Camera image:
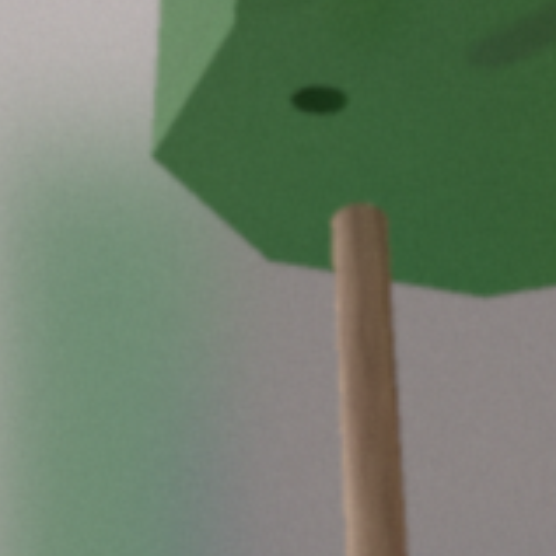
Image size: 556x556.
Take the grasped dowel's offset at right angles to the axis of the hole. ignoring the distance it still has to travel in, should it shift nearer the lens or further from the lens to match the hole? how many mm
nearer the lens, 4.3 mm
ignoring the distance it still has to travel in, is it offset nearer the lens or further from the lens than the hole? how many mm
further from the lens, 4.3 mm
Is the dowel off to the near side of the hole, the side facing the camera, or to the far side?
far
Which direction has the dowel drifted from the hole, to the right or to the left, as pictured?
It has drifted to the right.
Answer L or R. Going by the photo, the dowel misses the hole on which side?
R
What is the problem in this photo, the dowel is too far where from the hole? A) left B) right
B
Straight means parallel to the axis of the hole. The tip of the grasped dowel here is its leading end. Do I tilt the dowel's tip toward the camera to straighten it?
Yes.
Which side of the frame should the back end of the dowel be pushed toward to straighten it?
Left
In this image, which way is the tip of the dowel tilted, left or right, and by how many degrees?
Left, 3 degrees
